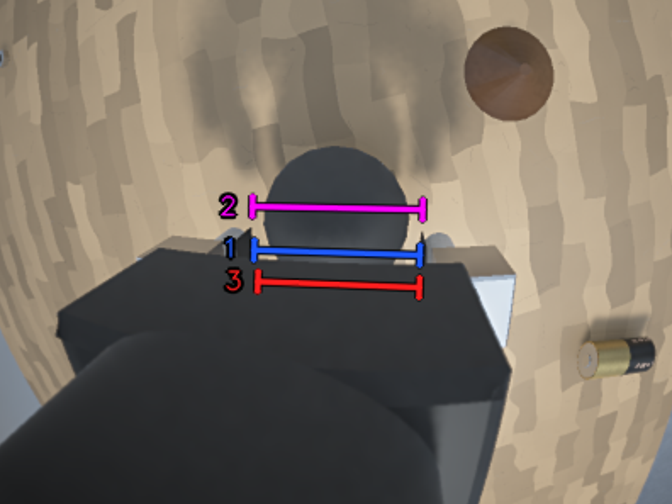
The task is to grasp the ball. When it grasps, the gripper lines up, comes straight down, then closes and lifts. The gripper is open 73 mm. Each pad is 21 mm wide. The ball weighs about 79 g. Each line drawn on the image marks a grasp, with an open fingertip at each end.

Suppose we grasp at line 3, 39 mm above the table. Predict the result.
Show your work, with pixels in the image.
Open fingertips: (257, 281) and (419, 287)
Way in: clear.
The fingers overlap it by 18 mm from their tips.
They meet a corner or a slope.
That's too steep for friction to hold.
Answer: It slips out as the fingers close.
